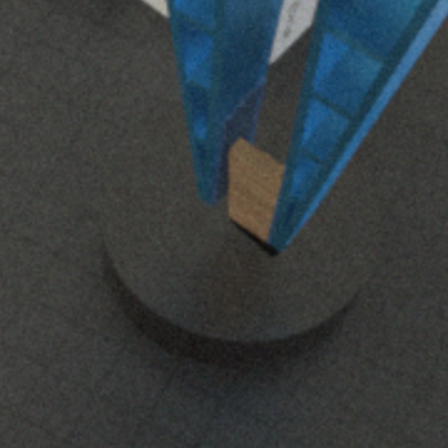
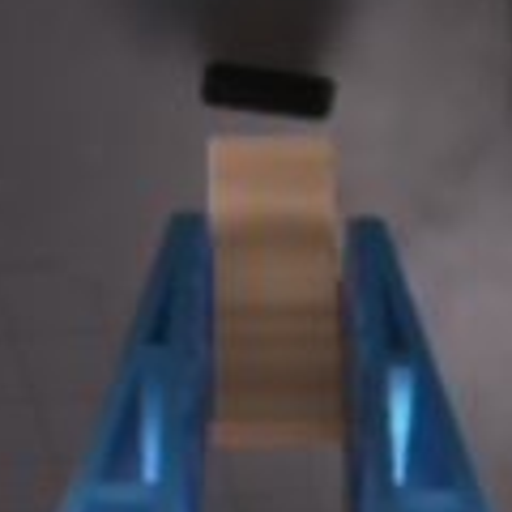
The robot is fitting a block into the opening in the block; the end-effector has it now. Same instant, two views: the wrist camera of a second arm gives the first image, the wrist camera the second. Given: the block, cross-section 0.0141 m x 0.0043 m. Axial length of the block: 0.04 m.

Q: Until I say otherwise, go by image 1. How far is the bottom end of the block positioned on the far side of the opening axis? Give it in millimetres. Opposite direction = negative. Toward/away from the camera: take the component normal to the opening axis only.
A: -2.8
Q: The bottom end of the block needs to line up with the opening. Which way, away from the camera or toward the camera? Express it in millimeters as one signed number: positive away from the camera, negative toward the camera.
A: 2.8
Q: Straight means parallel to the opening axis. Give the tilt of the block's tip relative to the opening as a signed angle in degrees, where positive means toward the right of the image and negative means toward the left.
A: +4°
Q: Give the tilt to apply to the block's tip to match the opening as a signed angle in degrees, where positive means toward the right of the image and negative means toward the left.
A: -4°
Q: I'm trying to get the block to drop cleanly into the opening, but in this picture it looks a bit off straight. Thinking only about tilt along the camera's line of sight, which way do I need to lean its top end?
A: Away from the camera
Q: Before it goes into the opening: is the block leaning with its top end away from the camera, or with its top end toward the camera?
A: toward
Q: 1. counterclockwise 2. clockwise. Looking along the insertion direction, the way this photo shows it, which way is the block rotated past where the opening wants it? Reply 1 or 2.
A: 1
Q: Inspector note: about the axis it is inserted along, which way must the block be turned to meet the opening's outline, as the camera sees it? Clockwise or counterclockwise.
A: clockwise
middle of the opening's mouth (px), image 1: (258, 230)
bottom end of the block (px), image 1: (256, 224)
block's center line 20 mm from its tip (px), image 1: (258, 196)
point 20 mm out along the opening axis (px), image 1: (269, 191)
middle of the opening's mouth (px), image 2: (268, 91)
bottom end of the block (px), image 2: (270, 148)
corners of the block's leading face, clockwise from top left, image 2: (211, 135), (330, 136), (328, 161), (211, 160)
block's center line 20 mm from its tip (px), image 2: (274, 280)
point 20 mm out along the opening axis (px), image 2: (271, 194)
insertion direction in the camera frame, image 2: [-0.04, -0.72, 0.70]
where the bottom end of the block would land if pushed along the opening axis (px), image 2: (269, 111)
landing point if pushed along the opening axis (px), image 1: (252, 239)
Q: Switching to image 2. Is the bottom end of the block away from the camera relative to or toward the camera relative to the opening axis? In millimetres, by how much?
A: away, 2.9 mm
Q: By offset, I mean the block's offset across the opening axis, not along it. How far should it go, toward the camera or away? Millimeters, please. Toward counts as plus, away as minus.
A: +2.9 mm
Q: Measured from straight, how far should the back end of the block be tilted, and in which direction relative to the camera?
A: 11°, toward the camera
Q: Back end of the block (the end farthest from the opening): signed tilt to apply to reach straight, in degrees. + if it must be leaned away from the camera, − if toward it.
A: -11°
